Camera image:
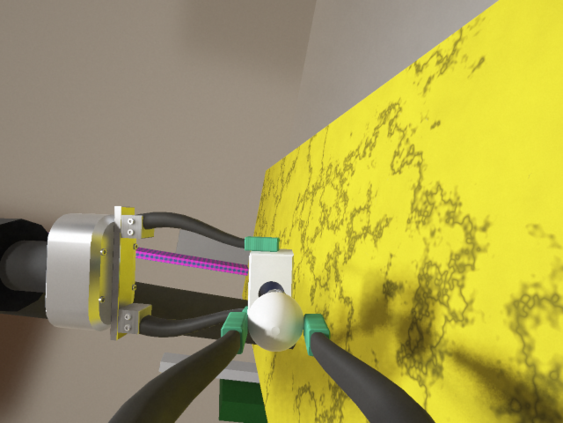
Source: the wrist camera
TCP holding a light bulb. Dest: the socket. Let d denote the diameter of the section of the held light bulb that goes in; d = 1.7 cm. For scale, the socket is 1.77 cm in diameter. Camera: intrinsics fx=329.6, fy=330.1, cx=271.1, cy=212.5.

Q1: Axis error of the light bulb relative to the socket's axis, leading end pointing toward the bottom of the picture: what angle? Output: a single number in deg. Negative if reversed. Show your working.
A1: Leading end at (276, 302)
30 mm back along its center line: (275, 317)
If it were straight, that would be at (275, 317)
The difference has a component of 0.0 px toward the bottom of the picture
At about 1.92 px/mm, that's 0.0 / 1.92 = 0.0 mm
Its tail end leans asin(0.0 / 30) = 0° that way
Answer: 0
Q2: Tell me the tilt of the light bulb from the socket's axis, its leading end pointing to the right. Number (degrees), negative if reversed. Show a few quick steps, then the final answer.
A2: Leading end at (276, 302)
30 mm back along its center line: (275, 317)
If it were straight, that would be at (275, 317)
The difference has a component of 0.0 px to the right
At about 1.91 px/mm, that's 0.0 / 1.91 = 0.0 mm
Its tail end leans asin(0.0 / 30) = 0° that way
Answer: 0
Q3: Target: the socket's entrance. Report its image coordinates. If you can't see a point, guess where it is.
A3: (271, 294)
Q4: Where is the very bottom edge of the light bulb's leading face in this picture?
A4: (276, 314)
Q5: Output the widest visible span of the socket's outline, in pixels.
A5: 27 px
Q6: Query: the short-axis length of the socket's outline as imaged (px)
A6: 26 px
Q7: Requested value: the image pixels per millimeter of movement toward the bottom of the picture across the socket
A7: 1.5
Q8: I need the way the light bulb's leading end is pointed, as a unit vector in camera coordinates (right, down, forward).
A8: [0.02, 0.00, 1.00]
